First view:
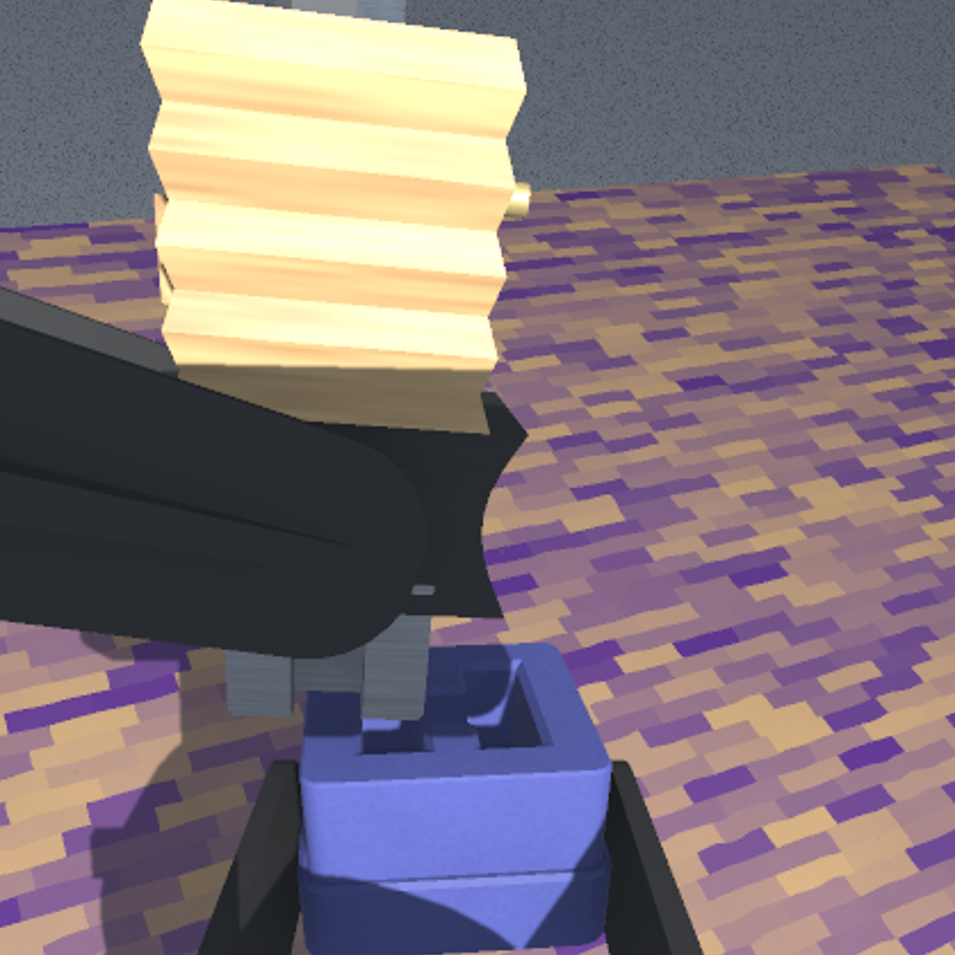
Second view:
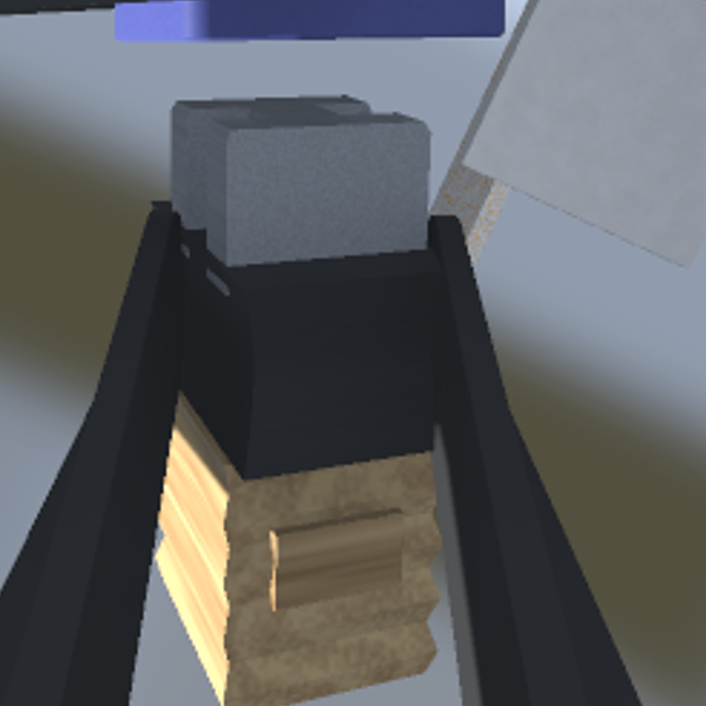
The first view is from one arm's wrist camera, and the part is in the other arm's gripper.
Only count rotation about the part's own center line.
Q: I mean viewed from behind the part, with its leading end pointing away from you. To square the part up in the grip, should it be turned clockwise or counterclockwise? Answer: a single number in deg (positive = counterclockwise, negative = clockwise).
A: +21

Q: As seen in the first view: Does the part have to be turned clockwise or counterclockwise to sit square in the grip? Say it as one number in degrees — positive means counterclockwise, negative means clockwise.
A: +21

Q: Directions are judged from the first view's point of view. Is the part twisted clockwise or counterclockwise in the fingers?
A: Clockwise

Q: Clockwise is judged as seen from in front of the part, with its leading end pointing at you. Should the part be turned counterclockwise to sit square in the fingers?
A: No
